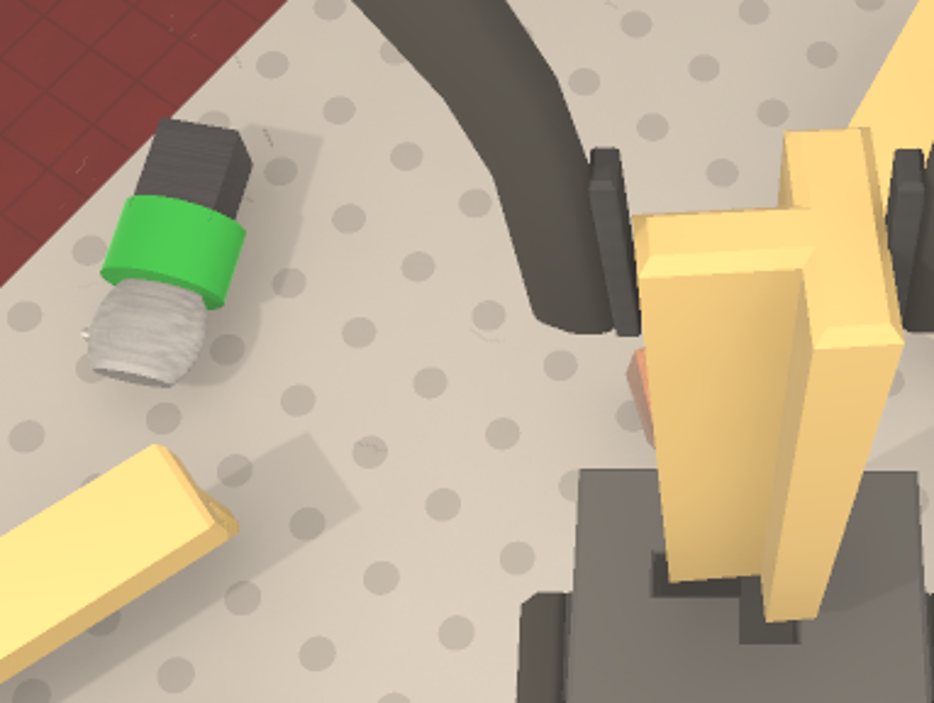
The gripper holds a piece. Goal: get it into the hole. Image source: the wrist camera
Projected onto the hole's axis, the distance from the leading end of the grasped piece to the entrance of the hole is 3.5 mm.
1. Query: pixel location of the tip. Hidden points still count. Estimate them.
[738, 560]
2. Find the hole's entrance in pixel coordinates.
[726, 573]
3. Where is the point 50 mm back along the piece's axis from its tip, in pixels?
[750, 401]
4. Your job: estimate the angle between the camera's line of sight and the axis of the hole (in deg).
23°
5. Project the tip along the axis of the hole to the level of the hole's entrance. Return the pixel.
[738, 569]
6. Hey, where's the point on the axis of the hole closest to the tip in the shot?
[725, 564]
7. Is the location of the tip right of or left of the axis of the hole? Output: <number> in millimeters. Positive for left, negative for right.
-2
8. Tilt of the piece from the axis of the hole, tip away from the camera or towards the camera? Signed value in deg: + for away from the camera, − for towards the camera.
4
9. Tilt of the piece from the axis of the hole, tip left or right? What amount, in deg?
left, 1°
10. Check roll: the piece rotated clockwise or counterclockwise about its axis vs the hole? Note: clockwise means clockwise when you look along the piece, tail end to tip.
counterclockwise
